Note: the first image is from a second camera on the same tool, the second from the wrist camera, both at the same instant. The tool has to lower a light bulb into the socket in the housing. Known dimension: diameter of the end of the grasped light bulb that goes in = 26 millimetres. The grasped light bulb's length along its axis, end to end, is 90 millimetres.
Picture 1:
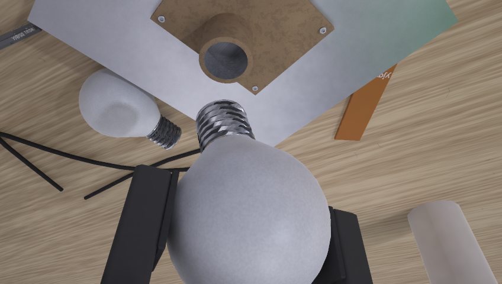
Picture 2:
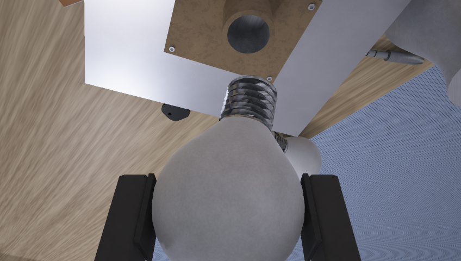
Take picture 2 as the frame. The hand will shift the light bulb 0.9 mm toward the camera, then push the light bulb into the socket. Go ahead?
Not yet. Tilt the light bulb's rear end 12° right and 7° toward the camera, pivoting on its leading end. Then make that move, and guide it straight in.
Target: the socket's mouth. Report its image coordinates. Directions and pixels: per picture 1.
(225, 61)
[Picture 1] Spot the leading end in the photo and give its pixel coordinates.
(220, 119)
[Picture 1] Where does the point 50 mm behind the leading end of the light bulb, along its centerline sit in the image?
(242, 200)
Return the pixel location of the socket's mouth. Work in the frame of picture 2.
(248, 35)
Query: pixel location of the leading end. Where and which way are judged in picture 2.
(252, 91)
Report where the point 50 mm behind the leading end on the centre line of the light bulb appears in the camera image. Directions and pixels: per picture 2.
(233, 180)
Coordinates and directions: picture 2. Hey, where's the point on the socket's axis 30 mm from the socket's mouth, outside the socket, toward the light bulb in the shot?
(250, 64)
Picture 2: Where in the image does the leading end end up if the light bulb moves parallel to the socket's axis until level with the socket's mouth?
(248, 36)
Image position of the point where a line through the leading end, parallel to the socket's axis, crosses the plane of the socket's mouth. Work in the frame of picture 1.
(226, 60)
